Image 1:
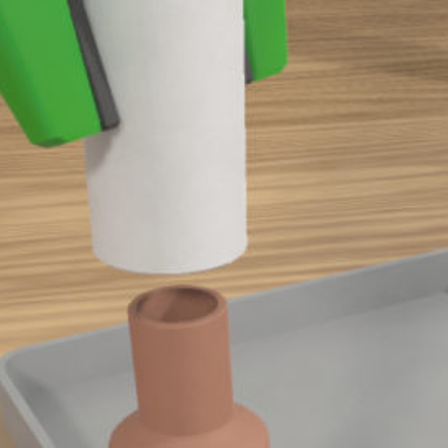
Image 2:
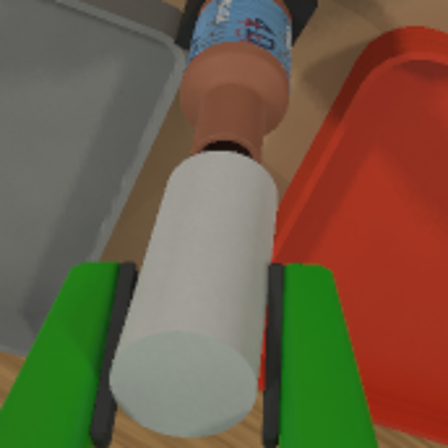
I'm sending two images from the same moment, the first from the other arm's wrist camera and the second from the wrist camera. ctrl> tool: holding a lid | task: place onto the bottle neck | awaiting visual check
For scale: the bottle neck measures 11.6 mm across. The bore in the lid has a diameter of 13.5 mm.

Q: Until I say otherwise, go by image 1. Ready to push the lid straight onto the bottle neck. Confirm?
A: Yes. It's lined up and straight, so guide it straight on.
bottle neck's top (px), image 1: [177, 304]
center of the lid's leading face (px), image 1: [170, 248]
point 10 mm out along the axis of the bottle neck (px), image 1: [170, 221]
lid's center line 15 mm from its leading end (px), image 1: [163, 110]
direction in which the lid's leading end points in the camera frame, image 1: [-0.01, 0.85, 0.52]
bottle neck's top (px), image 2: [224, 164]
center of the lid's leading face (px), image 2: [222, 195]
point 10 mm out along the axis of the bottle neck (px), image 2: [218, 209]
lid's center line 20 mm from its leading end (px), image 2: [200, 304]
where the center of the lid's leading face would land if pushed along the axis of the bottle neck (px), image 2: [226, 164]
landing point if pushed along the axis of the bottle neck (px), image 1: [175, 305]
